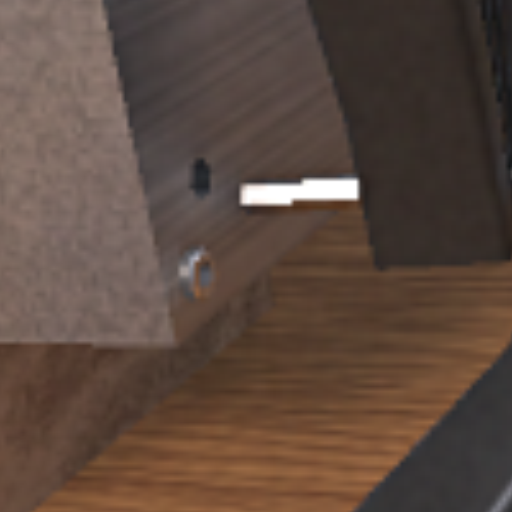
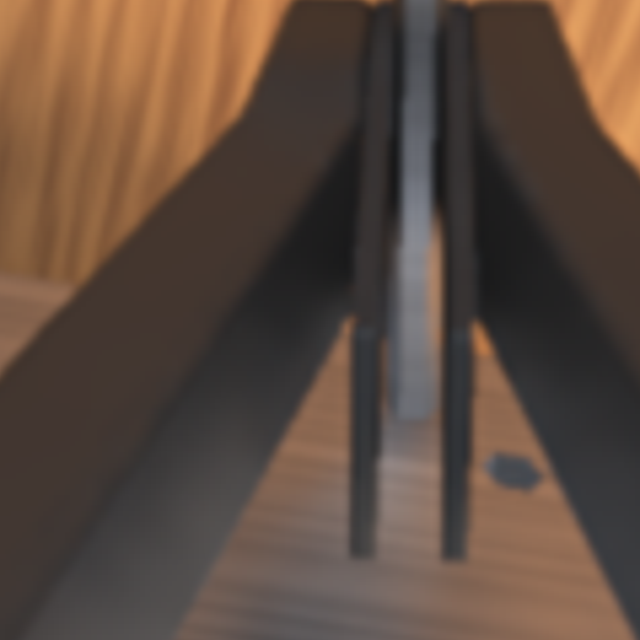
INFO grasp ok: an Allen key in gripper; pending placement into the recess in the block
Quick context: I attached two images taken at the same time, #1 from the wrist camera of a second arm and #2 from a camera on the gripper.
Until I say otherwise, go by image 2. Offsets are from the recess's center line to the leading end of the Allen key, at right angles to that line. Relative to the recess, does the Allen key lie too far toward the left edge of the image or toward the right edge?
It lies too far toward the left edge.

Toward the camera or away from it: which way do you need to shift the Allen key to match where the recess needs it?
Toward

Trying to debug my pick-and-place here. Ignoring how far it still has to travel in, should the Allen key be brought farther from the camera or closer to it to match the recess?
Closer

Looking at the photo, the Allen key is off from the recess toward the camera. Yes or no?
No

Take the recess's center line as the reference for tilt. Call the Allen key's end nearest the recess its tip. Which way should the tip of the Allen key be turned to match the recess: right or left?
Left

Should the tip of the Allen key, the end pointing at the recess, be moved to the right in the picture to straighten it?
No

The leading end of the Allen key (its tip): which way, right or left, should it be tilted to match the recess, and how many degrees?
Left, 9.5°
